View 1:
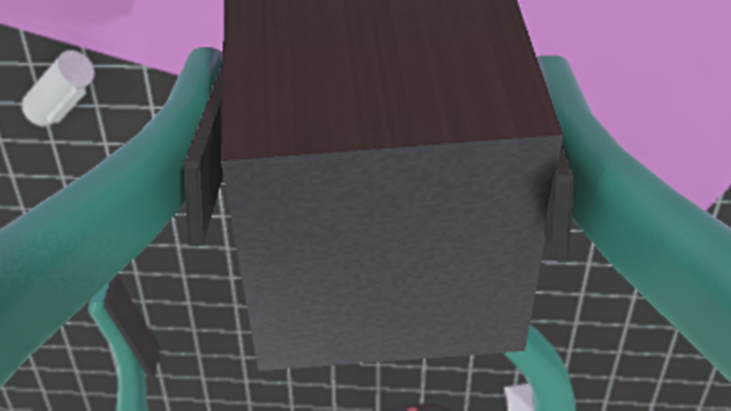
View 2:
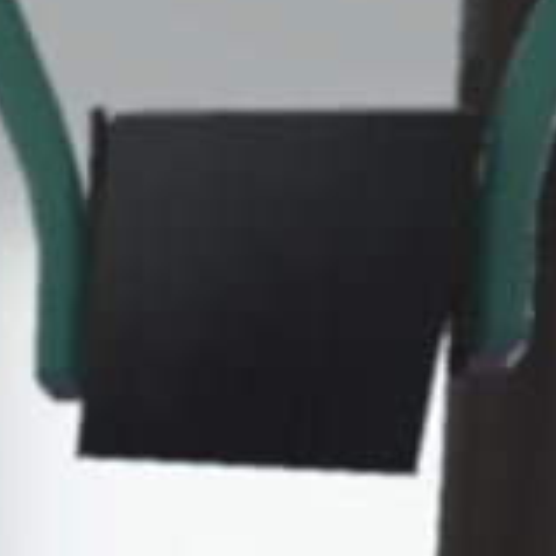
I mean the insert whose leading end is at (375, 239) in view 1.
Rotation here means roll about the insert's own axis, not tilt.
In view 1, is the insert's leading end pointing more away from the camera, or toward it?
away

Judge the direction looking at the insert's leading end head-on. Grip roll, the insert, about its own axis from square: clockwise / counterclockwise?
clockwise

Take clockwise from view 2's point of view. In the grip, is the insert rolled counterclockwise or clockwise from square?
clockwise
